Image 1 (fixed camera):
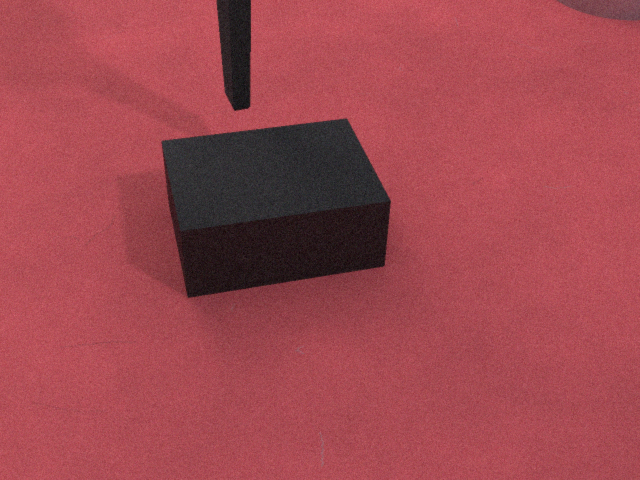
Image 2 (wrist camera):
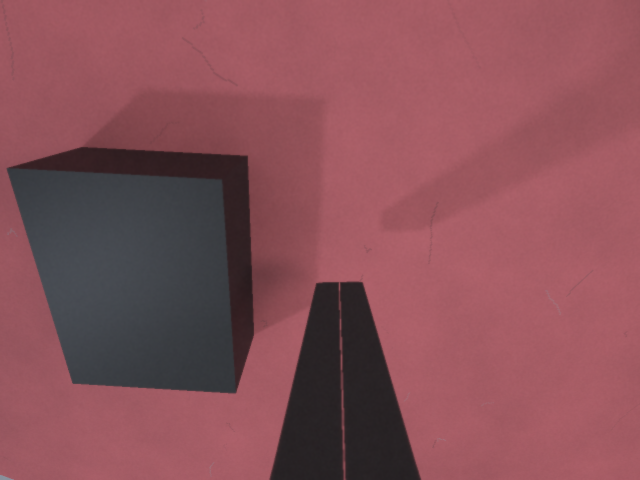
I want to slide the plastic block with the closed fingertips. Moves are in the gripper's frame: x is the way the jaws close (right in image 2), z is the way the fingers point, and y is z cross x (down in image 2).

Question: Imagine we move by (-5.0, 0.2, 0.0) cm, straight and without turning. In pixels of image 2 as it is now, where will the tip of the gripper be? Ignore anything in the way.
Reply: (163, 298)

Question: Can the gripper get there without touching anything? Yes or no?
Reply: No

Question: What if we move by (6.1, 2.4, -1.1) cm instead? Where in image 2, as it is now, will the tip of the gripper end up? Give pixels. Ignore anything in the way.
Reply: (569, 385)

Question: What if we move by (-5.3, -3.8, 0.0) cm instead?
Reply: (116, 160)

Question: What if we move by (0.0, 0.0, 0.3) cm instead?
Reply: (339, 284)

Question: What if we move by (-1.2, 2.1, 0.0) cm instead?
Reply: (302, 350)
